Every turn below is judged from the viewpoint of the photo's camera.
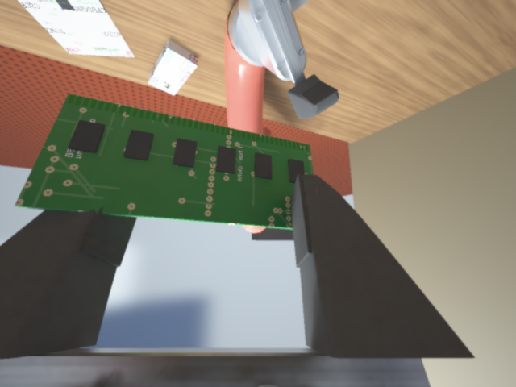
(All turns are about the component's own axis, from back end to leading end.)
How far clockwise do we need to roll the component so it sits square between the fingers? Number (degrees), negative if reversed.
-17

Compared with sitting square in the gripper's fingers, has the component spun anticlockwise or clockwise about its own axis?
Clockwise
